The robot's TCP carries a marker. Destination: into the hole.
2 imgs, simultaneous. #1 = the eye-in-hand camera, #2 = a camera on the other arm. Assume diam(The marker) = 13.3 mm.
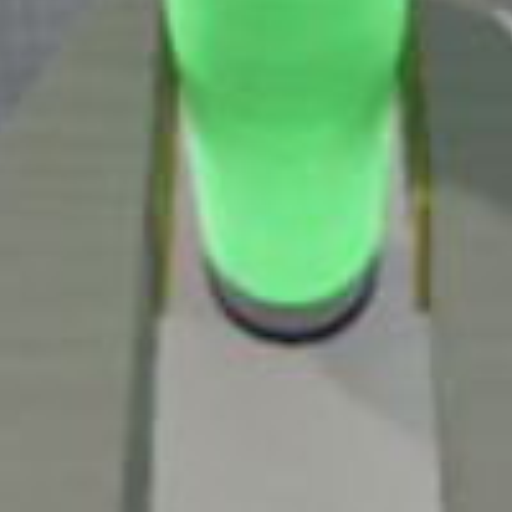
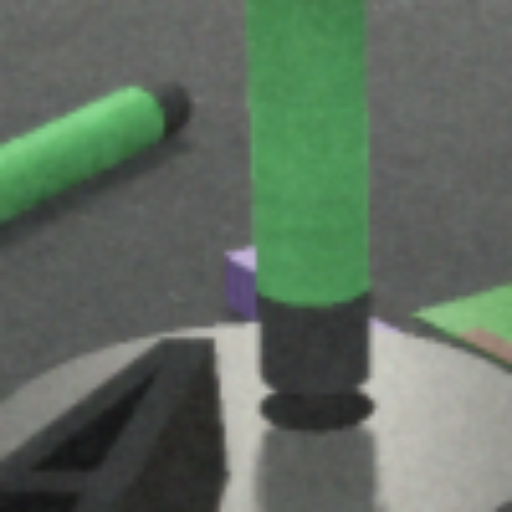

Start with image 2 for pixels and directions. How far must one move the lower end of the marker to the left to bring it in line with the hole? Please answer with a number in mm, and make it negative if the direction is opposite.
-0.1
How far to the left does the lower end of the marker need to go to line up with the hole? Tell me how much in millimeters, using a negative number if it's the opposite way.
-0.1
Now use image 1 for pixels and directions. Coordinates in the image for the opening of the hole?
[292, 261]
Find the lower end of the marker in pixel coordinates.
[291, 251]
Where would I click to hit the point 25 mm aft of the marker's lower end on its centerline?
[289, 175]
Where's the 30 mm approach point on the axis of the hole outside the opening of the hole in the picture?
[292, 169]
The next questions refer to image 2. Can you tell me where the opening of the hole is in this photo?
[316, 406]
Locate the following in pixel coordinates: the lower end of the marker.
[315, 380]
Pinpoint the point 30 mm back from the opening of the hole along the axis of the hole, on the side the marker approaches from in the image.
[311, 171]
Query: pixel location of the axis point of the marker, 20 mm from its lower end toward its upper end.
[311, 224]
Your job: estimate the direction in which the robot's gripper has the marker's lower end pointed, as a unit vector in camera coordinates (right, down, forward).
[-0.05, 0.91, 0.42]
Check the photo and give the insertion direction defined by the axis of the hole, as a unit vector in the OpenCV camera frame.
[-0.05, 0.91, 0.42]
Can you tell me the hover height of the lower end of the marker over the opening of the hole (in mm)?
3.4
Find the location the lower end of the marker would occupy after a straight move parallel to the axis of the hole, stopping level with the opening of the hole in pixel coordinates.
[316, 406]
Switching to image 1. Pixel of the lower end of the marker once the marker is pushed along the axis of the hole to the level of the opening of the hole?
[291, 261]
